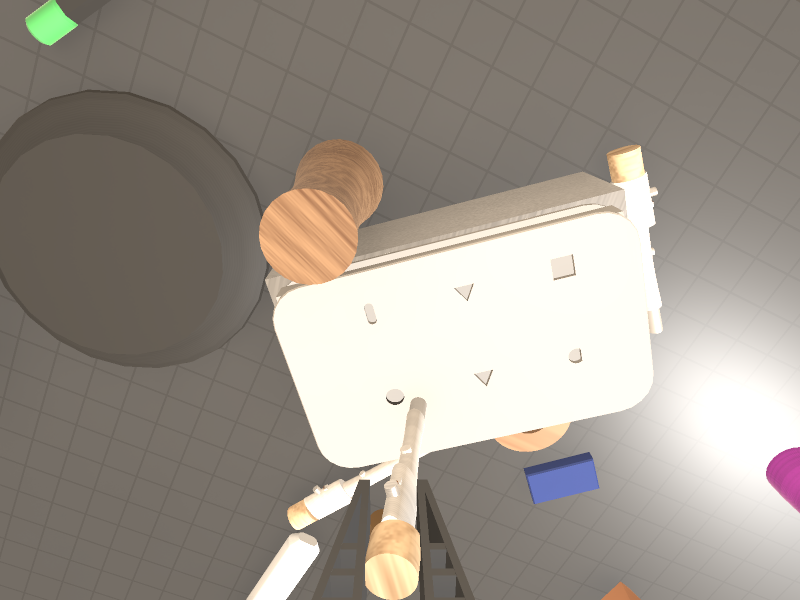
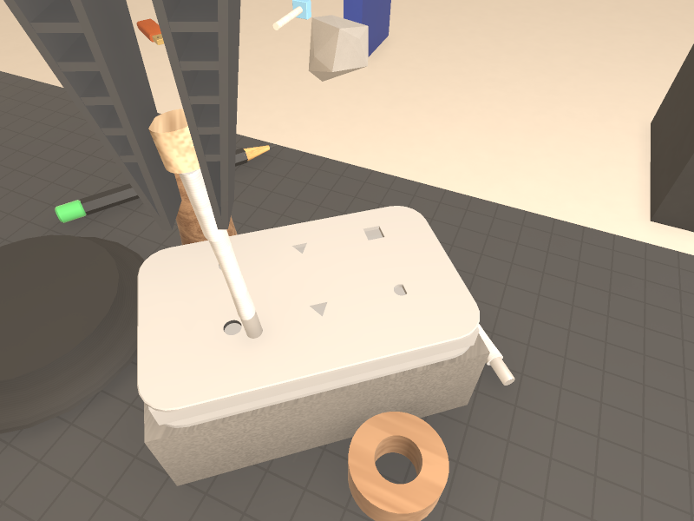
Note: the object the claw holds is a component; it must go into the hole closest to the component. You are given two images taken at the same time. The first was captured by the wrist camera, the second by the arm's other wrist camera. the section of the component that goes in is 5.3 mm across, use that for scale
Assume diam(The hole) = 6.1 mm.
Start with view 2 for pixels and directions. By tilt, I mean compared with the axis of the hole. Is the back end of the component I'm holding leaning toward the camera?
No.
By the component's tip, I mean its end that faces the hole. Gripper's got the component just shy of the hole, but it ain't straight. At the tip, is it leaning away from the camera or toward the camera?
Toward
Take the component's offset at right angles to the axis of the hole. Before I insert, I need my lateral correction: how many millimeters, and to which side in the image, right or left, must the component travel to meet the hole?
6.6 mm, left
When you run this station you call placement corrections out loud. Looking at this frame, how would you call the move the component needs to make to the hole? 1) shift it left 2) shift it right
1
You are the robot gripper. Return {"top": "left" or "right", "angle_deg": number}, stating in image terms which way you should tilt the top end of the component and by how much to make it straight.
{"top": "right", "angle_deg": 5}
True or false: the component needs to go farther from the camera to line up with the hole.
True
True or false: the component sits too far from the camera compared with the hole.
False
